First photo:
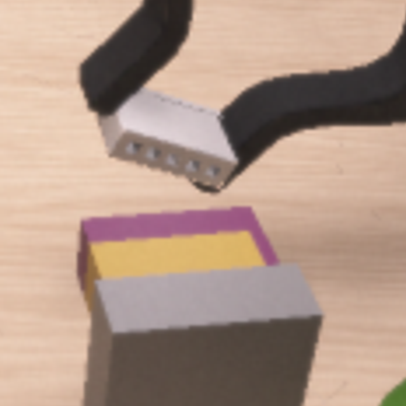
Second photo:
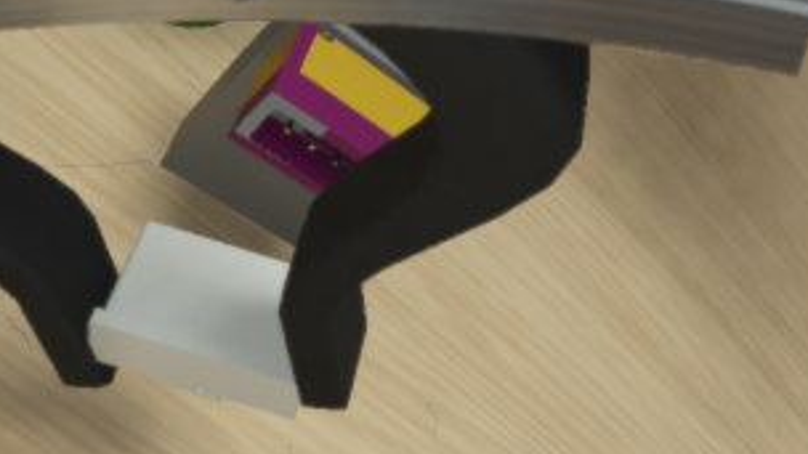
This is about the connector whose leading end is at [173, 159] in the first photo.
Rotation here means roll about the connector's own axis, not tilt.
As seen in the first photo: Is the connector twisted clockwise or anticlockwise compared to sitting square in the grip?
anticlockwise

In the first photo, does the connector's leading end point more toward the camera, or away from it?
toward

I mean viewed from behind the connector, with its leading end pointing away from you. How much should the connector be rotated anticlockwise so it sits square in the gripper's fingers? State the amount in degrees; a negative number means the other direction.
20

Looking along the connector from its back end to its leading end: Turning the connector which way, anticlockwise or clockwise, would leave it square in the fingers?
anticlockwise

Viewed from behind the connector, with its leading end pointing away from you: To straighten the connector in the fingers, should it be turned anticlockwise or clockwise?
anticlockwise
